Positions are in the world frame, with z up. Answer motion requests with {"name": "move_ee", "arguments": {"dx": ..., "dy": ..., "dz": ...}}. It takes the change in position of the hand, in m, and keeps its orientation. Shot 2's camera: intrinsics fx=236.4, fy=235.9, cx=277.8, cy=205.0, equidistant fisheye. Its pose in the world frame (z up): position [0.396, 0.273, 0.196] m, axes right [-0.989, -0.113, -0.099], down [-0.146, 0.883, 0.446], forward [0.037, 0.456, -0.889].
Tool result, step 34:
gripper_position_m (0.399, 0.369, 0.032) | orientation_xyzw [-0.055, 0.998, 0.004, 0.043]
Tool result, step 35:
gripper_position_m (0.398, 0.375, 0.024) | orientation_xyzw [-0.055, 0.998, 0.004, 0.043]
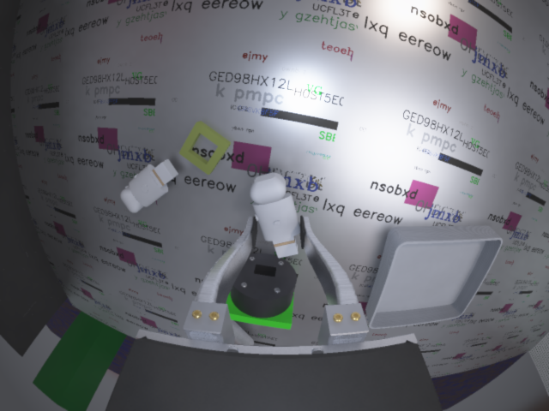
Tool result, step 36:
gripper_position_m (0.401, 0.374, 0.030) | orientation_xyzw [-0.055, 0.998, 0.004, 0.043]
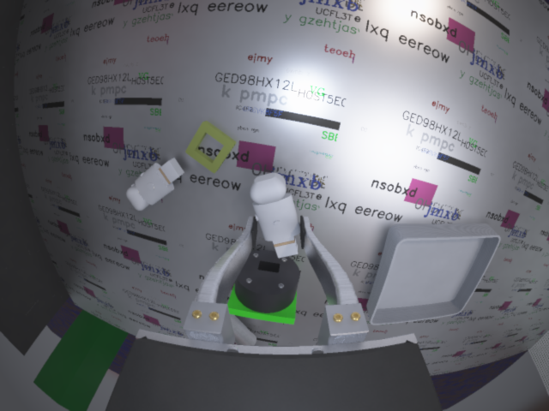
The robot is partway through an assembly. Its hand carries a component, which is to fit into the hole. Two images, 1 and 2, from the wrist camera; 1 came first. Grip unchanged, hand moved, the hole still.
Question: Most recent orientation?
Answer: [-0.055, 0.998, 0.004, 0.043]
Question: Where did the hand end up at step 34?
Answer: (0.399, 0.369, 0.032)
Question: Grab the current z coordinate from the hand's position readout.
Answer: 0.030 m
